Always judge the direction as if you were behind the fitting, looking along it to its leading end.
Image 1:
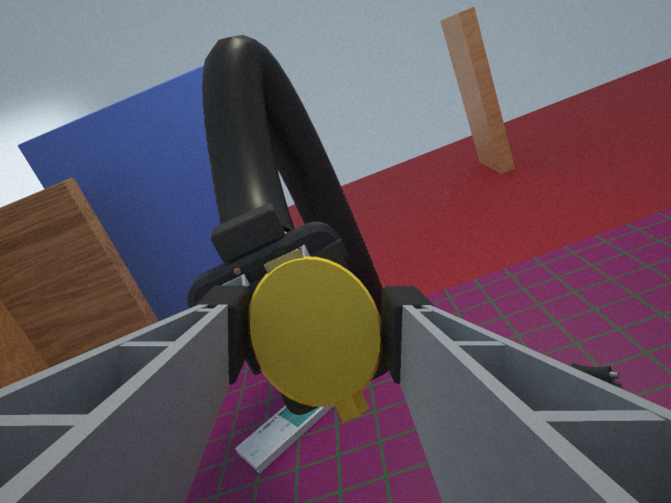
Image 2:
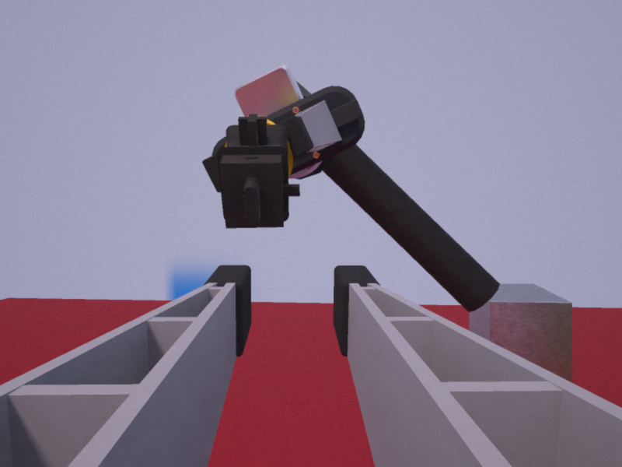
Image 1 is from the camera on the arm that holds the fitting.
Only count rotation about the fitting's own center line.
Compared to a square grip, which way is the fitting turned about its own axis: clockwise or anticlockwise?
anticlockwise
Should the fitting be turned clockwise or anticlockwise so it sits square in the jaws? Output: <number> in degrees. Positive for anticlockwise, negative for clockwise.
-25
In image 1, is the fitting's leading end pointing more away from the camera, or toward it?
away
